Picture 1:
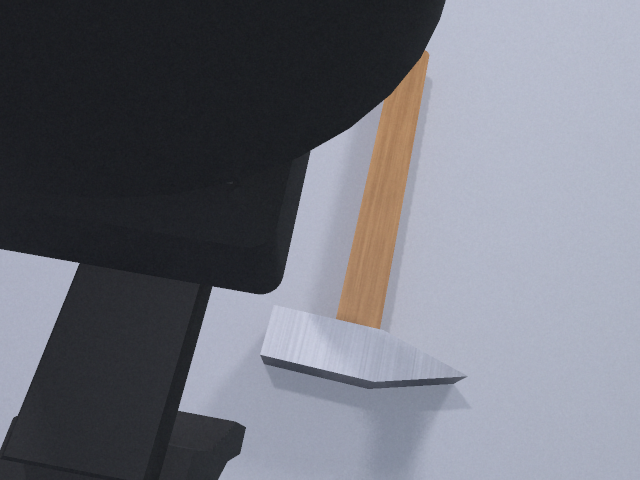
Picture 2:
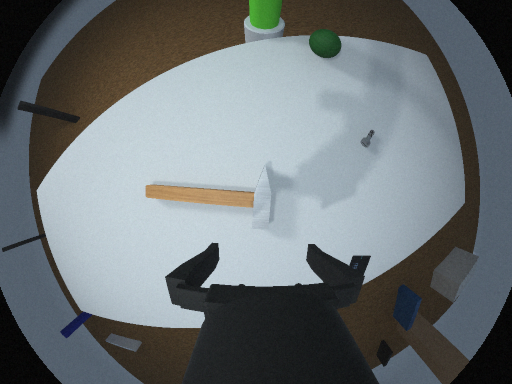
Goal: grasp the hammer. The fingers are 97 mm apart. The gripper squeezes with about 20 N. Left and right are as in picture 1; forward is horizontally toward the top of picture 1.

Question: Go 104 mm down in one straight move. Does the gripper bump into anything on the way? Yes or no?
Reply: No
